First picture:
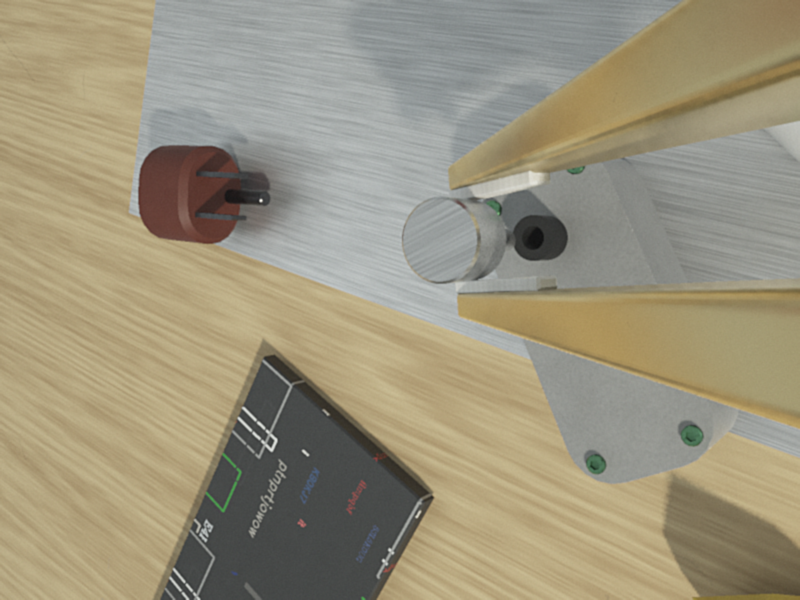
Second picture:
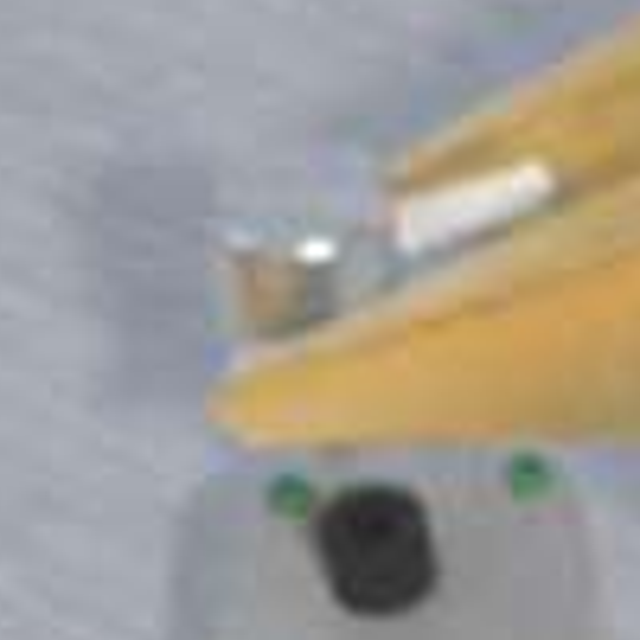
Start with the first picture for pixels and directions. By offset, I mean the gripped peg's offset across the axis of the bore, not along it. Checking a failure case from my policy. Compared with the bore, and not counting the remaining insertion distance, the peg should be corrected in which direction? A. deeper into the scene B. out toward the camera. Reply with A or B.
B
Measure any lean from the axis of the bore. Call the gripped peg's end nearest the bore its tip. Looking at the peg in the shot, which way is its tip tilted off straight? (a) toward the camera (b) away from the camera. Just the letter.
b
